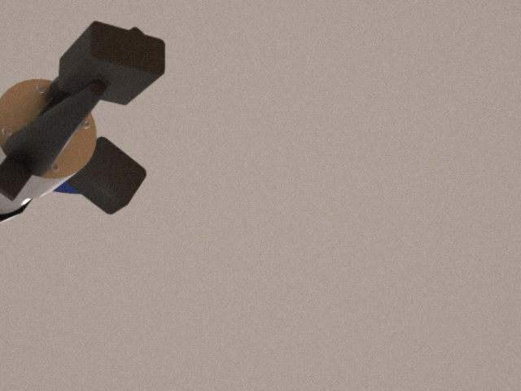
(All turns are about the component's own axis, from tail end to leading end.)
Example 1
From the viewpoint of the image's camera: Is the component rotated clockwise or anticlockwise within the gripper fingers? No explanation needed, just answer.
anticlockwise
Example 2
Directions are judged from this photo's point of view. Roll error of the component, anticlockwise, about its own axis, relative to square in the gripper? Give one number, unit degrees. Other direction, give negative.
30
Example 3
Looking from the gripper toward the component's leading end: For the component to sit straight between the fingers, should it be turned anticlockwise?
yes
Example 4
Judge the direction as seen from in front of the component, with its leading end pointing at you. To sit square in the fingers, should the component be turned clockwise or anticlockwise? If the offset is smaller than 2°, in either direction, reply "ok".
clockwise
